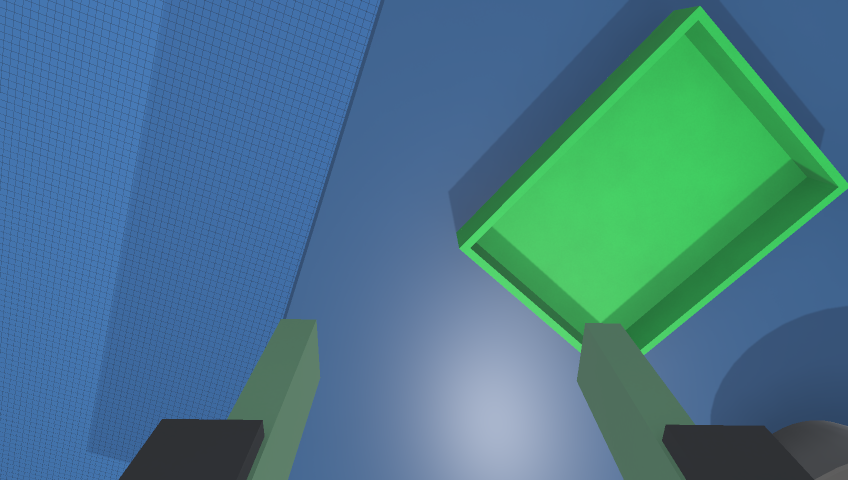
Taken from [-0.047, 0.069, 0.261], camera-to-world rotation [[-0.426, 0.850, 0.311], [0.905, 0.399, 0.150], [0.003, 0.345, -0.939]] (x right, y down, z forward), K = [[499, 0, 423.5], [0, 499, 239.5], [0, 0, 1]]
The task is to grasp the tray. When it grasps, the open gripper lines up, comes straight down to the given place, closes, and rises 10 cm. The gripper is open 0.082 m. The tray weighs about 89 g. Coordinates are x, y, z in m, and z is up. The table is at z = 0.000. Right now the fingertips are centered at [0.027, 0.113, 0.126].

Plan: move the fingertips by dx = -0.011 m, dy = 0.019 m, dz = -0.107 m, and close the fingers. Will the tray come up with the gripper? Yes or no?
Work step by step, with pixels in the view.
Open fingertips: [400, 230] and [560, 233]
Their height above the table: 0.019 m
Way in: clear.
The fingers overlap it by 0.005 m from their tips.
Width at the pads: 0.020 m
Once gripped, the pads press on it about 15° from head-on.
Weight: about 89 g
Center of mass: [636, 208], 0.087 m horizontally from the middle of where it's gripped
The pads can hold that.
Answer: Yes
